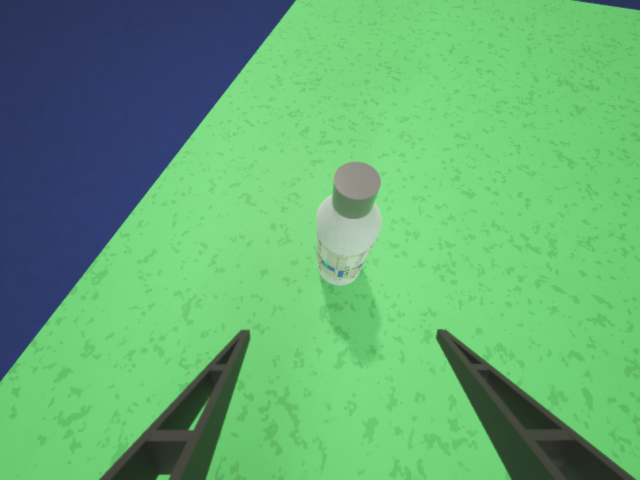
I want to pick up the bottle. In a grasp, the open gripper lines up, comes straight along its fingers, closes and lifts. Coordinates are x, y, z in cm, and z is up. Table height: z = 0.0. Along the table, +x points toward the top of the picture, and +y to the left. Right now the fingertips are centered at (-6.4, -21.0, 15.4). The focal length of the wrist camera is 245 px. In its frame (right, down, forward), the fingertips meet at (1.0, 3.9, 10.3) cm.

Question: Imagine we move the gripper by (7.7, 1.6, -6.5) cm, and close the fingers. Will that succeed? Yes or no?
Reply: No

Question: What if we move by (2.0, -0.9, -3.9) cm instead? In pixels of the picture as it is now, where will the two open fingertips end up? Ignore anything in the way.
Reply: (285, 302) and (416, 302)

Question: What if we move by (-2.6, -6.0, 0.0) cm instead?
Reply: (402, 409) and (611, 409)
